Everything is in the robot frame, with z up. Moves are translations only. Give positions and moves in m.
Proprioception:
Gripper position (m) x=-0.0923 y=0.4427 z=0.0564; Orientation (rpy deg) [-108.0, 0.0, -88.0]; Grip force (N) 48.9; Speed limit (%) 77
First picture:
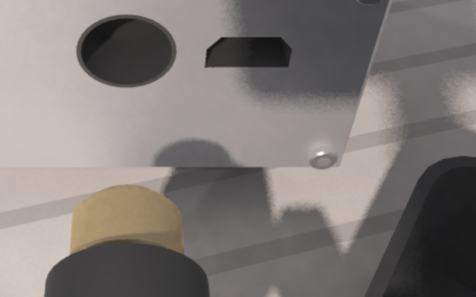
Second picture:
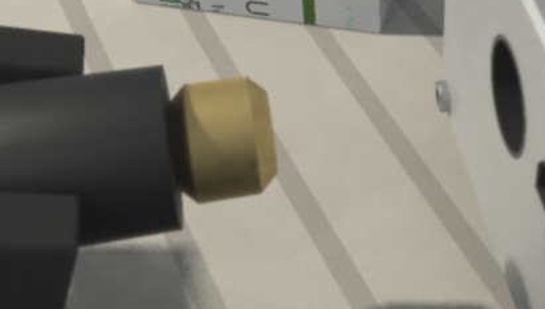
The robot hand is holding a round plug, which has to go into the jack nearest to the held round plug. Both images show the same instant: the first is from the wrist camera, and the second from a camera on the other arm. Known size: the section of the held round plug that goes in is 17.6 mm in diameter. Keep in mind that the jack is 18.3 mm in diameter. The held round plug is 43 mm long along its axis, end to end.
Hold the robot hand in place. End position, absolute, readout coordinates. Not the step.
x=-0.0923 y=0.4427 z=0.0564
